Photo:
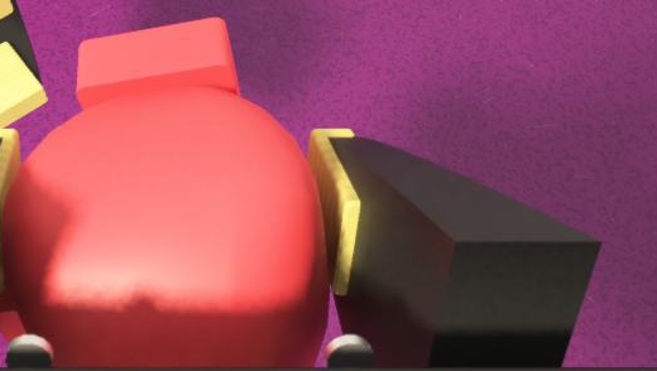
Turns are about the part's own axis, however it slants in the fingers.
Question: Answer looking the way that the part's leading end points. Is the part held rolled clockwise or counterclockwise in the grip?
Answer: Counterclockwise

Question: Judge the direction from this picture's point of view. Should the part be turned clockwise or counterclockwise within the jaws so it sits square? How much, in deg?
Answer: Clockwise, 14 deg

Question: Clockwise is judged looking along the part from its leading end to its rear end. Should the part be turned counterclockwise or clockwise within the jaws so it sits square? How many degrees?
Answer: Counterclockwise, 14 deg
